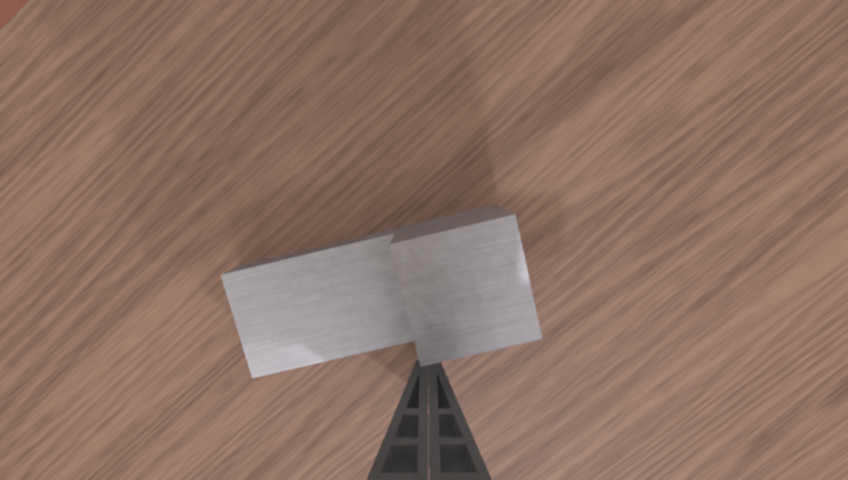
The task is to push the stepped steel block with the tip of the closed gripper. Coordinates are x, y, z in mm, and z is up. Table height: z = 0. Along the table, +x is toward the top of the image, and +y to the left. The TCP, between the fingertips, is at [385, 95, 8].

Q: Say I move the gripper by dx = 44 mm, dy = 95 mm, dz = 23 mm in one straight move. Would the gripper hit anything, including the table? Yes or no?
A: Yes

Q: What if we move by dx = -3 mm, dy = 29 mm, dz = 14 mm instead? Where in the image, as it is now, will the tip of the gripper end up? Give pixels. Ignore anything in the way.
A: [340, 407]
